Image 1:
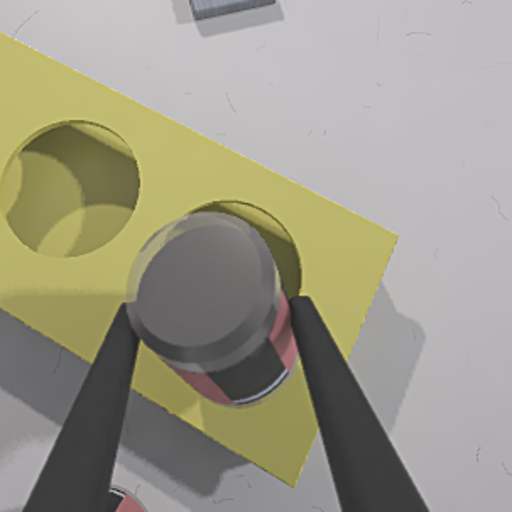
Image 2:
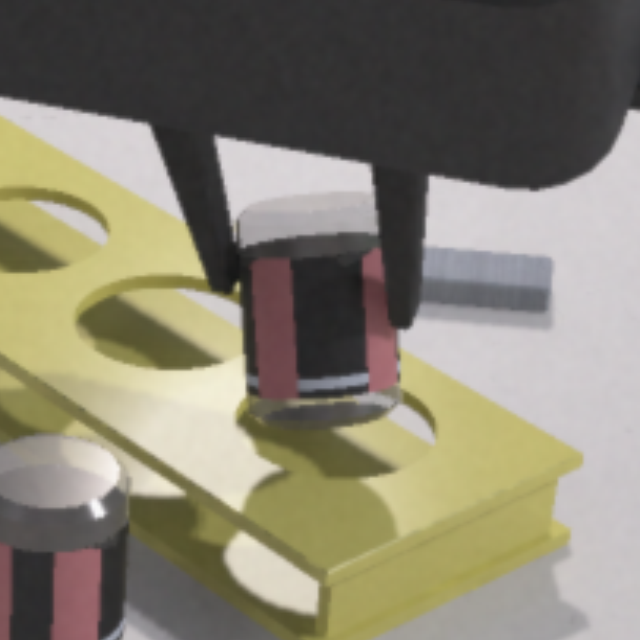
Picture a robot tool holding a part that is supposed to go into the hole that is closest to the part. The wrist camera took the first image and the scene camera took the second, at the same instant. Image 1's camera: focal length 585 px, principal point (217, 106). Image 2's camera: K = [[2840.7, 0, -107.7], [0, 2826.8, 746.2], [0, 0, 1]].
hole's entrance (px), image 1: (228, 273)
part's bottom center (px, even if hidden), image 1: (241, 343)
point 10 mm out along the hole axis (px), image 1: (229, 268)
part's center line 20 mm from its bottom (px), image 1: (219, 311)
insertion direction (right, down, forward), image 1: [0.00, 0.37, 0.93]
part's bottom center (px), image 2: (325, 415)
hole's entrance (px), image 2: (335, 424)
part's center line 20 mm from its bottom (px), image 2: (318, 302)
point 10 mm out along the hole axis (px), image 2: (340, 376)
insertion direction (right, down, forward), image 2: [0.01, 0.78, 0.62]
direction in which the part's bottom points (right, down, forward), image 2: [0.10, 0.95, 0.30]
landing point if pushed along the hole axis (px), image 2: (319, 470)
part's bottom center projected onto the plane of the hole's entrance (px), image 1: (239, 342)
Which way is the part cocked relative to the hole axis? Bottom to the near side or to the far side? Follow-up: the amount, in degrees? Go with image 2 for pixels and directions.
20° to the near side
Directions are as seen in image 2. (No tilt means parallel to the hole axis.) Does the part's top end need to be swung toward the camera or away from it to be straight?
The top end needs to be swung toward the camera.
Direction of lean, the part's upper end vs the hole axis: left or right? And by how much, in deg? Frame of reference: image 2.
9° left
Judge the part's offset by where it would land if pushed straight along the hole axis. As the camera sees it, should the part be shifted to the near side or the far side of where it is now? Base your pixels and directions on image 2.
the far side
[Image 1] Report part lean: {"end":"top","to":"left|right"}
{"end":"top","to":"left"}
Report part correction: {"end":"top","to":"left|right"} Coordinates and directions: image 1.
{"end":"top","to":"right"}
